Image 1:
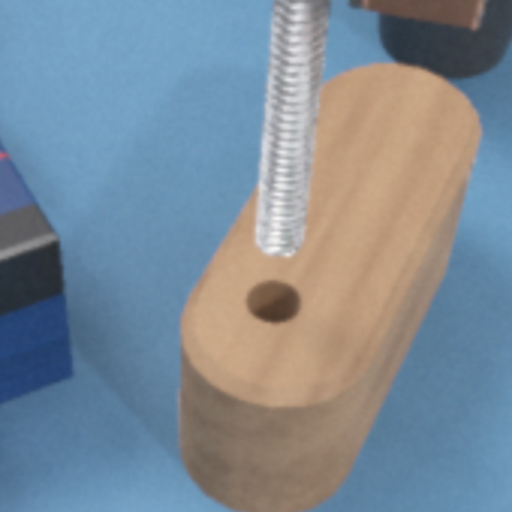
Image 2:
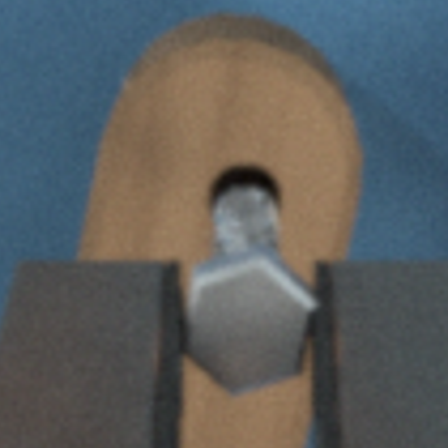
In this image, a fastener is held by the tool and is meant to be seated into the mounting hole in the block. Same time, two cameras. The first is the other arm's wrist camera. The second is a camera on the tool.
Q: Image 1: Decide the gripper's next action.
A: It's lined up and straight, so push it straight in.
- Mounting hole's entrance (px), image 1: (273, 301)
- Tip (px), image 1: (279, 240)
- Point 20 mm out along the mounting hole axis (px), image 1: (288, 162)
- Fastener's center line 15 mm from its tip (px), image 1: (290, 126)
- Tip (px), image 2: (245, 218)
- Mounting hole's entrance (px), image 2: (244, 200)
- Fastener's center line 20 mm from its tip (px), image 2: (246, 272)
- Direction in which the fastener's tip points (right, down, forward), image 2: [-0.01, -0.11, 0.99]
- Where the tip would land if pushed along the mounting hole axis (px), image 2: (245, 195)
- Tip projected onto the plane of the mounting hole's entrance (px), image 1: (272, 304)
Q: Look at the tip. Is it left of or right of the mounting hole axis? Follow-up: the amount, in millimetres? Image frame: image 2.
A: 0.0 mm
